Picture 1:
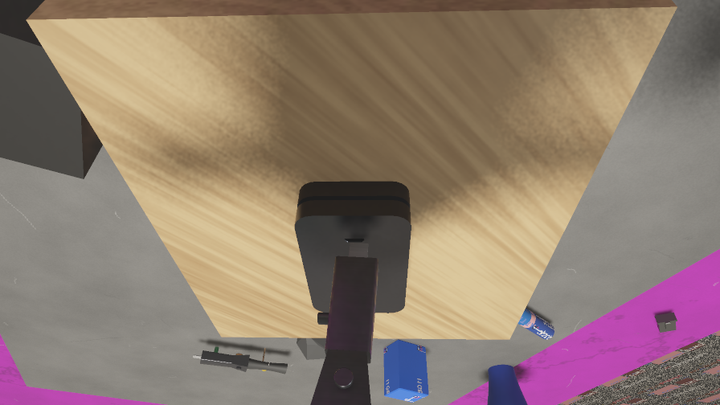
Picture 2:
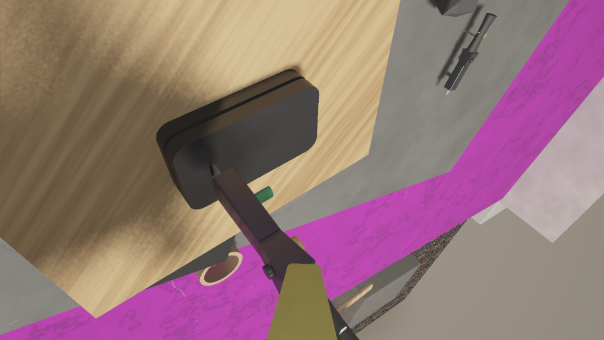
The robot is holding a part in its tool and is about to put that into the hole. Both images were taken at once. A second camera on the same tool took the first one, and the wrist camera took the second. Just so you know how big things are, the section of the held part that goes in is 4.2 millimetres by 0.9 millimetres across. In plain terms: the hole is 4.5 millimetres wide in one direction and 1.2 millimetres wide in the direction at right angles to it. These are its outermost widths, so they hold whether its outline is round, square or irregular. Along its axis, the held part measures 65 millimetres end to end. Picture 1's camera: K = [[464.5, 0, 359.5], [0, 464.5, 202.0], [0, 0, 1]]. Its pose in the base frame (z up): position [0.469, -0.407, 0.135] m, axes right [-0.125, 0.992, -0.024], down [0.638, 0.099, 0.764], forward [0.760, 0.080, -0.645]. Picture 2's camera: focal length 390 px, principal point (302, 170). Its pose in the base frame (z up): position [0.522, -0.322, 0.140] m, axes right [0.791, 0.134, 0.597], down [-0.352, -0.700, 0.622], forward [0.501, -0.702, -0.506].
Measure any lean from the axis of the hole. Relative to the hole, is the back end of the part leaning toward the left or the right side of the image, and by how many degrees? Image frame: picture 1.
Toward the left side, 3 degrees
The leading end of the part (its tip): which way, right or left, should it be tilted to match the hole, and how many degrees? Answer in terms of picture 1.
Left, 3°
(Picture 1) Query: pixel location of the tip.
(359, 244)
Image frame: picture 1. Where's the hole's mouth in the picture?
(354, 240)
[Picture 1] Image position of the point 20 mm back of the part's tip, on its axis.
(351, 325)
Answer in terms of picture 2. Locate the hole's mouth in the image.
(212, 170)
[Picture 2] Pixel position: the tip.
(214, 168)
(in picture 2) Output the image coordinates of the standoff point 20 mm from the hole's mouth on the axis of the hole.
(252, 221)
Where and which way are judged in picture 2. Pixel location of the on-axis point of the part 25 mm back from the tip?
(266, 238)
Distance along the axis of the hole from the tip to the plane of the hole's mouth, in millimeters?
0.8 mm
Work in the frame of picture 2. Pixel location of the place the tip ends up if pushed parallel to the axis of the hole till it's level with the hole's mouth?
(213, 167)
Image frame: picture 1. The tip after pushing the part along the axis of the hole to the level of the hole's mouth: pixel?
(359, 241)
